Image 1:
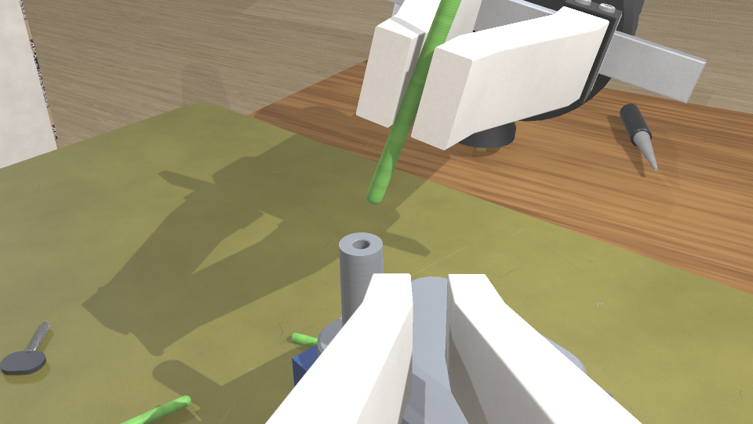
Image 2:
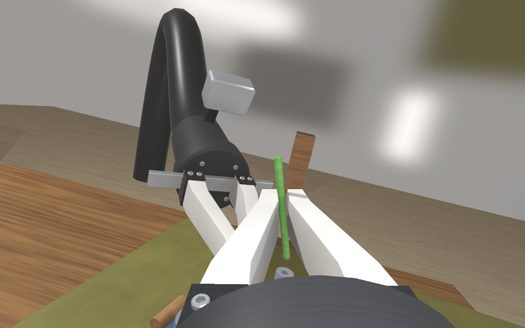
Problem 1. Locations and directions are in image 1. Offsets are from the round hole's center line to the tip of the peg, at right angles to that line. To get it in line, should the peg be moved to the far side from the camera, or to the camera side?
To the camera side, 2.3 mm.
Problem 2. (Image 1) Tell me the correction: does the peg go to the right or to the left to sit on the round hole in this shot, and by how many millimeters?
To the left, 3.1 millimeters
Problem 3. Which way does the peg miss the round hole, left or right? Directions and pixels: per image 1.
right
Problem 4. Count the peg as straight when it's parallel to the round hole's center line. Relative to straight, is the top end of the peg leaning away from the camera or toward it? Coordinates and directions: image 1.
It leans 2.3 degrees toward the camera.
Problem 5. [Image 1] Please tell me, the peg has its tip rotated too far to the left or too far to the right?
Too far to the left.
